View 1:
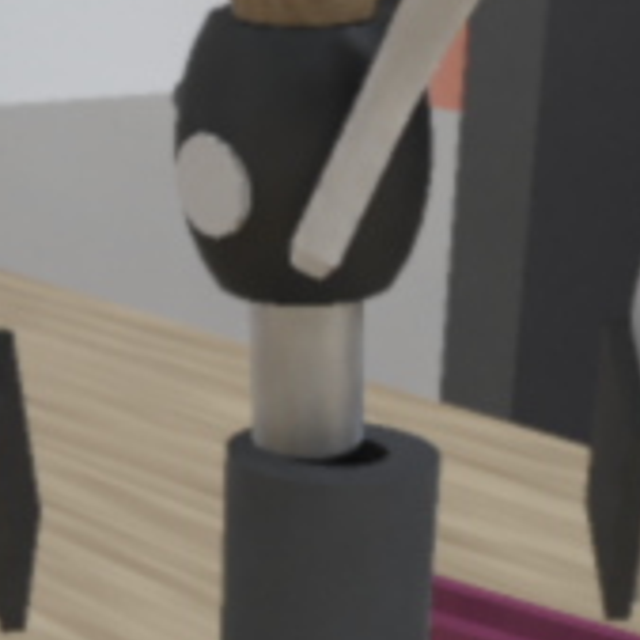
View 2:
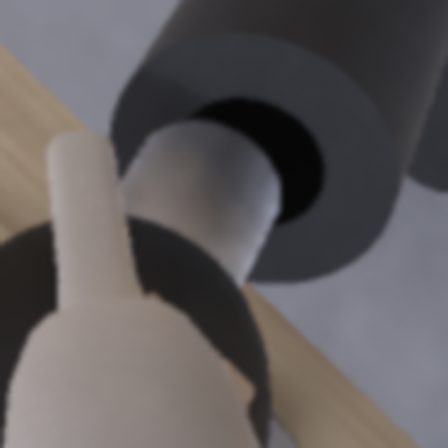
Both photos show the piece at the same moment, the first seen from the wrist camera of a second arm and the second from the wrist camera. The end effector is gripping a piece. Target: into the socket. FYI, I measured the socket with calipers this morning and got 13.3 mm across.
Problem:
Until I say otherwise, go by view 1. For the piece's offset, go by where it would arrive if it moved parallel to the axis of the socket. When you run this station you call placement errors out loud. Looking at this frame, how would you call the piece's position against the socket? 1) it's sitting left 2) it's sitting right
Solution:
1
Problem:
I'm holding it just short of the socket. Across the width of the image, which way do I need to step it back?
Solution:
To the right.
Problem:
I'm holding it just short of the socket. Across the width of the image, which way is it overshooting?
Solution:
To the left.
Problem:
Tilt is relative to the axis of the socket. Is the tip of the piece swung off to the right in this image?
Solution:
Yes.
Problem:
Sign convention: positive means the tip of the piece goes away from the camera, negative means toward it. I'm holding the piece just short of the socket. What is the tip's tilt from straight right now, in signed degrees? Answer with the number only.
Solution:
4
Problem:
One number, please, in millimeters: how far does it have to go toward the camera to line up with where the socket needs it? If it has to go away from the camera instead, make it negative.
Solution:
-1 mm
